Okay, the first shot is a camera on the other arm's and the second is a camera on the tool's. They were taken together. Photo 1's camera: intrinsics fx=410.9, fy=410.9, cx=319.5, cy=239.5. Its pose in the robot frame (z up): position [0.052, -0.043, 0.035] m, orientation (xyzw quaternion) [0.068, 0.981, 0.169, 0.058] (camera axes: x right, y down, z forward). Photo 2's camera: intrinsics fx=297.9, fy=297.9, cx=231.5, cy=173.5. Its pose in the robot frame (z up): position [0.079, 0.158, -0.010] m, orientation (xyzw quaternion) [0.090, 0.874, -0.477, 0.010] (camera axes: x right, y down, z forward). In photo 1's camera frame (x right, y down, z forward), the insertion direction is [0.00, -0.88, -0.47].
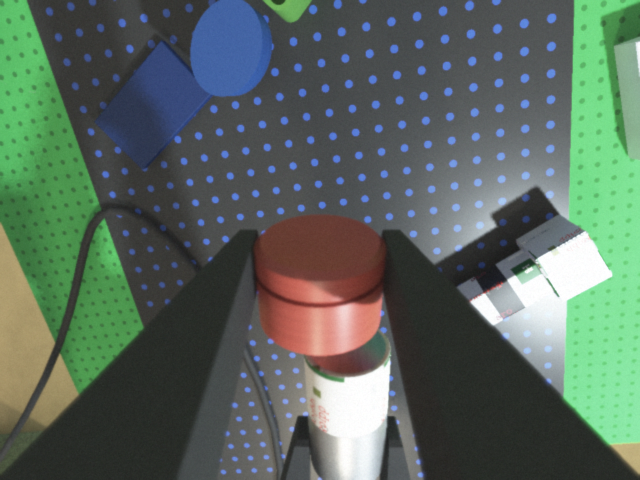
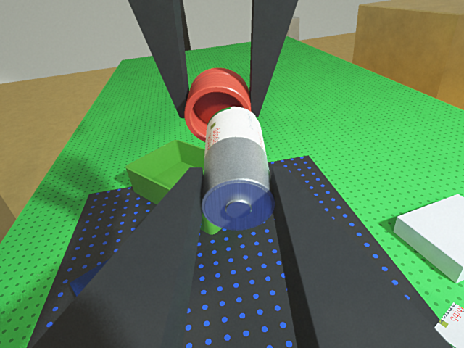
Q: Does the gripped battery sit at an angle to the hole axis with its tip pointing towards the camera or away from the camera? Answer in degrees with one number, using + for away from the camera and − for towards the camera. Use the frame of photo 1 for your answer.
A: 1
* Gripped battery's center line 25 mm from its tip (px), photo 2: (235, 163)
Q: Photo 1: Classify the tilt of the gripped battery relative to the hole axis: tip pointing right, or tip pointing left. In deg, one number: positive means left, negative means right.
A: 2
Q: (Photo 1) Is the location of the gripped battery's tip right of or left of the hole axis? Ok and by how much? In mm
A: 8.0 mm right
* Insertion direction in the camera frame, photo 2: [0.00, -0.66, 0.75]
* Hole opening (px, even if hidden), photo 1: (320, 313)
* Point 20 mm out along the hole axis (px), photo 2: (216, 140)
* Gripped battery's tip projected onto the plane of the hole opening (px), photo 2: (233, 118)
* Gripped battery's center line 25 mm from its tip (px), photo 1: (347, 404)
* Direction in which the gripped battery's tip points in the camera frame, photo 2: [-0.03, -0.64, 0.76]
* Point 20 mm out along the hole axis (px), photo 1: (320, 365)
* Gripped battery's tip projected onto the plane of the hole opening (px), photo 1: (347, 312)
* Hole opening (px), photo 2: (217, 117)
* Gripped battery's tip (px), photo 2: (233, 131)
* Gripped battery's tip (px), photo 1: (346, 344)
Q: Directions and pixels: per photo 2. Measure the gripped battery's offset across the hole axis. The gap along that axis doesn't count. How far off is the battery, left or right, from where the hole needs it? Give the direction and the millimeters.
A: 8.0 mm right
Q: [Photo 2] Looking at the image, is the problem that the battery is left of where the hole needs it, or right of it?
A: It's right of it.
